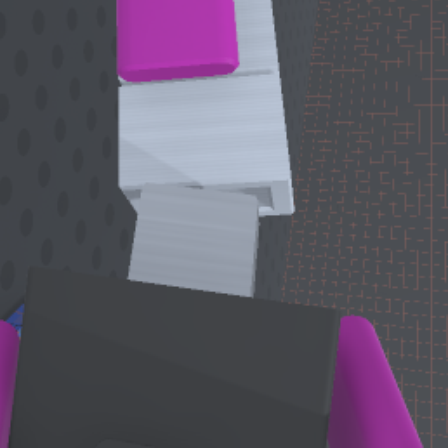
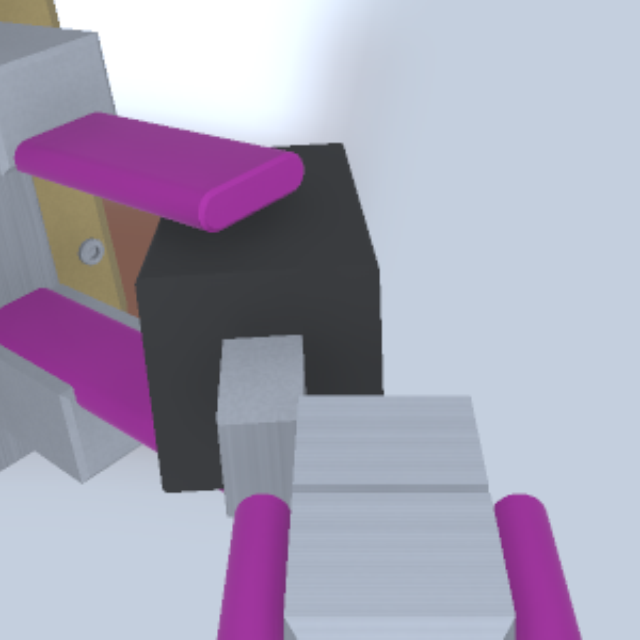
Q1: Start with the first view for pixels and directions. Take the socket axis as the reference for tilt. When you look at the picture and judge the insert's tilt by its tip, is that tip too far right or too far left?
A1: The tip is too far right.
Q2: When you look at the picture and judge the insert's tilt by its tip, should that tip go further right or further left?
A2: The tip should go further left.
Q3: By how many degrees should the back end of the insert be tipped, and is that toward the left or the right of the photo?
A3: 10°, toward the right.
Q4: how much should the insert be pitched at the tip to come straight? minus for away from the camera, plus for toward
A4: +2°
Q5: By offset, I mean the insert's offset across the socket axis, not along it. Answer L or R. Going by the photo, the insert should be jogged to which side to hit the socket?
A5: R
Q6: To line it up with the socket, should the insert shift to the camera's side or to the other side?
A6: the other side
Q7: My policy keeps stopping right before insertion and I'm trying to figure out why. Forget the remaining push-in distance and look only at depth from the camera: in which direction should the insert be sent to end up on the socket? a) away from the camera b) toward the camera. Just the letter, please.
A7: a
